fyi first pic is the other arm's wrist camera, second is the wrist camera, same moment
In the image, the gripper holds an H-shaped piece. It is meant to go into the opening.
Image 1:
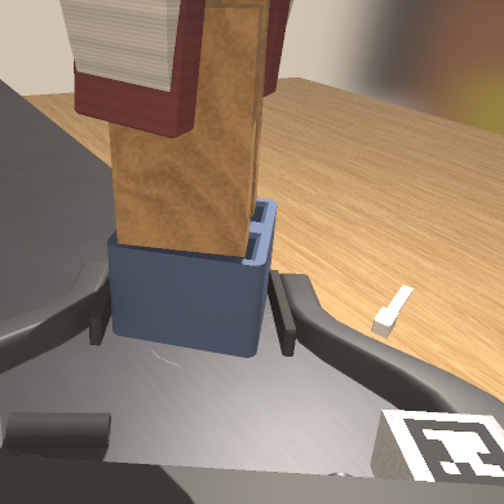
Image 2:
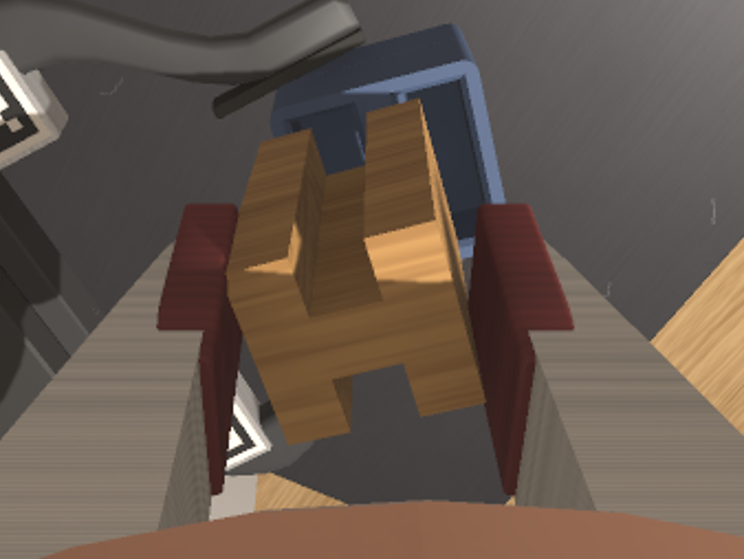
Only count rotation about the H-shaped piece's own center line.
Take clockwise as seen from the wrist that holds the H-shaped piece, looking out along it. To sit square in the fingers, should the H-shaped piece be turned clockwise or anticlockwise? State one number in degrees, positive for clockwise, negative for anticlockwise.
17.1

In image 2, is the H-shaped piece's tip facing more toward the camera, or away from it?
away
